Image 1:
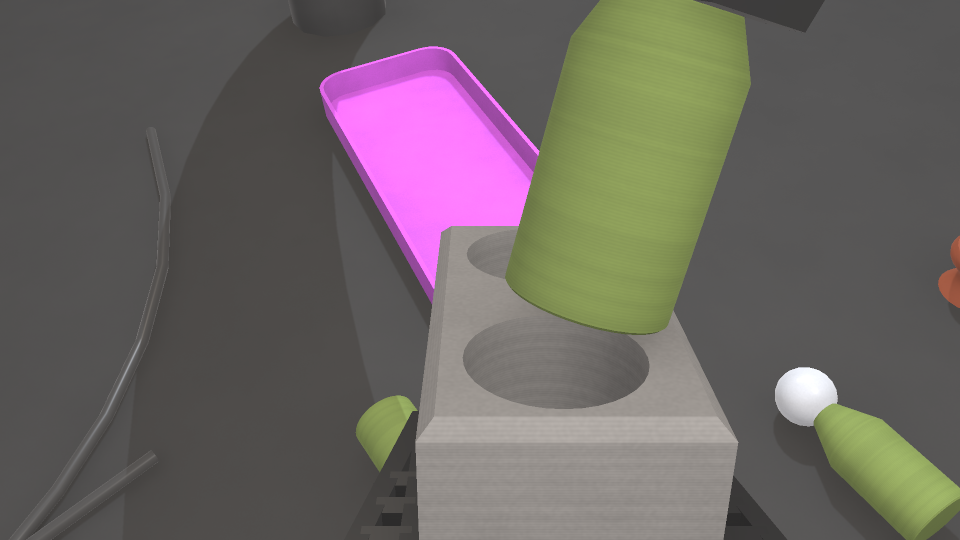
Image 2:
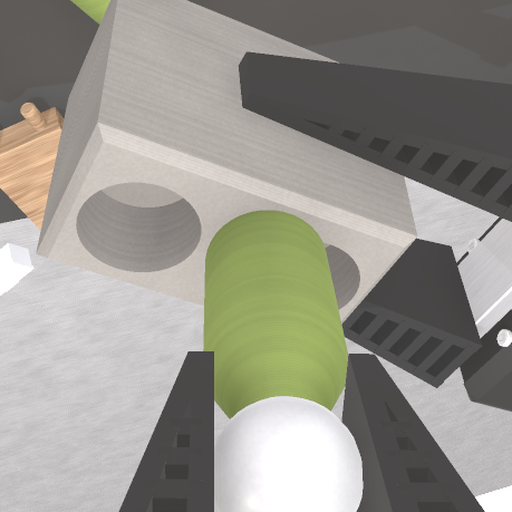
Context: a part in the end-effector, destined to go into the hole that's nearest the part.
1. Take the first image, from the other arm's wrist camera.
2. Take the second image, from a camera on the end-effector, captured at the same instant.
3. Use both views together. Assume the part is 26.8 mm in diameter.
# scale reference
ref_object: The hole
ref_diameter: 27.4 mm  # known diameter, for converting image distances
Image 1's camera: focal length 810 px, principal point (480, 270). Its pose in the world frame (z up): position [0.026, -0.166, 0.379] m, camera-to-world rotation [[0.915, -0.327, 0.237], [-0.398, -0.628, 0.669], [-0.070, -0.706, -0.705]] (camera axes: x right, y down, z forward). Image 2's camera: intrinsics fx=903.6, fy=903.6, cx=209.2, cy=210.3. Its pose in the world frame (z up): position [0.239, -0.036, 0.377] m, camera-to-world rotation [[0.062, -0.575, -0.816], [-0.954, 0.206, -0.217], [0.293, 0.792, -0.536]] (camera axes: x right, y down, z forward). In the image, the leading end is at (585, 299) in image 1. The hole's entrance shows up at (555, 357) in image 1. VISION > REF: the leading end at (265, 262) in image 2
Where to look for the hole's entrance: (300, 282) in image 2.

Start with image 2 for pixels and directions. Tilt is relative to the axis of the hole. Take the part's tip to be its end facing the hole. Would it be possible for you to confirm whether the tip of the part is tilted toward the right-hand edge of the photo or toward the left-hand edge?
It is tilted toward the left-hand edge.

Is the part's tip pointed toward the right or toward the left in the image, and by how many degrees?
Toward the left, 2°

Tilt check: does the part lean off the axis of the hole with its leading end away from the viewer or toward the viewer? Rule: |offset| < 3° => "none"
away

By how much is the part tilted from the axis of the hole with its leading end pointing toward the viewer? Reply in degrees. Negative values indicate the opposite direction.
-16

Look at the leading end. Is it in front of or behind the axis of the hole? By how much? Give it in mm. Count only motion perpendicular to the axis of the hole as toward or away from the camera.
in front, 11.0 mm

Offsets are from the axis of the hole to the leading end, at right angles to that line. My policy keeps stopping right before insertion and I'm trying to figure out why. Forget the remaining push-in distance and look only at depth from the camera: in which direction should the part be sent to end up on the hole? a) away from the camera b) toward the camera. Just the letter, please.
a

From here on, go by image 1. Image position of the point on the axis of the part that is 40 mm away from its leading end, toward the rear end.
(663, 47)

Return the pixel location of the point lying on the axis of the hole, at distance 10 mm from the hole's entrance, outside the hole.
(557, 296)

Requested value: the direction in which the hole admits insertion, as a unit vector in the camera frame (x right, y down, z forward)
[0.00, 0.92, 0.40]

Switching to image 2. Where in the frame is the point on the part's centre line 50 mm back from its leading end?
(280, 411)

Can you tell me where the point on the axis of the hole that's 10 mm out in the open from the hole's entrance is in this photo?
(303, 315)

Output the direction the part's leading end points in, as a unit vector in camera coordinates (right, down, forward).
[0.01, -0.46, 0.89]

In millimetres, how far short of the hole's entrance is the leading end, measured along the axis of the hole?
3.6 mm

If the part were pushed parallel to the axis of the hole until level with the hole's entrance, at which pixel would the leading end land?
(265, 251)

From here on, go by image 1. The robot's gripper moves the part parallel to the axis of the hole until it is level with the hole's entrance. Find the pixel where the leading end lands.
(584, 320)

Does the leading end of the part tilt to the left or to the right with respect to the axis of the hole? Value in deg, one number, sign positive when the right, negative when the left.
-13

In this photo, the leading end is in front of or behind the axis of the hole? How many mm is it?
behind, 12.7 mm

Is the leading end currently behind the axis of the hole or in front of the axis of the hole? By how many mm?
behind, 12.7 mm
